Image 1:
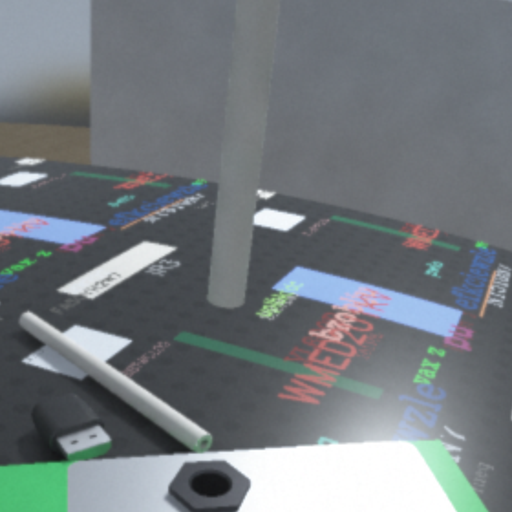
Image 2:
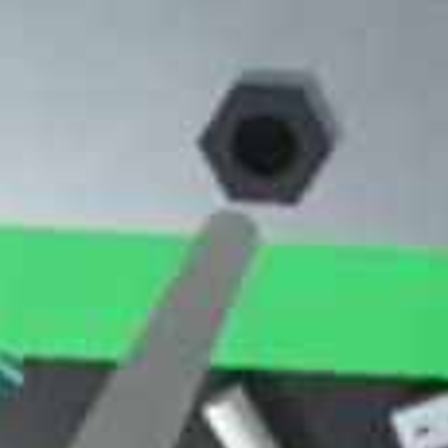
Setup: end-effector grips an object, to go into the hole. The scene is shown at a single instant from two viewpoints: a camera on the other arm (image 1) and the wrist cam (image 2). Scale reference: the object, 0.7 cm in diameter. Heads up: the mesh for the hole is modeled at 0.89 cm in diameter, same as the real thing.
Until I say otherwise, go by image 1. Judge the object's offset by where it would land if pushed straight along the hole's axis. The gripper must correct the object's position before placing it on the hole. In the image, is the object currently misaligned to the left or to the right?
To the right
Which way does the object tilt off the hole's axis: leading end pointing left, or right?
Left
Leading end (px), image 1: (225, 299)
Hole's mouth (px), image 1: (210, 482)
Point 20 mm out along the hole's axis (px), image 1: (215, 408)
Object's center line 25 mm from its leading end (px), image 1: (239, 174)
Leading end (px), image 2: (229, 238)
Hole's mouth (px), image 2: (264, 147)
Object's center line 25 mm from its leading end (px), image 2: (196, 304)
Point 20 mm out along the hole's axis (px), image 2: (253, 182)
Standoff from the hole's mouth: 4.46 cm
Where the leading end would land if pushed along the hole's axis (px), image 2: (259, 150)
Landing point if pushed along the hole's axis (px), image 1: (213, 481)
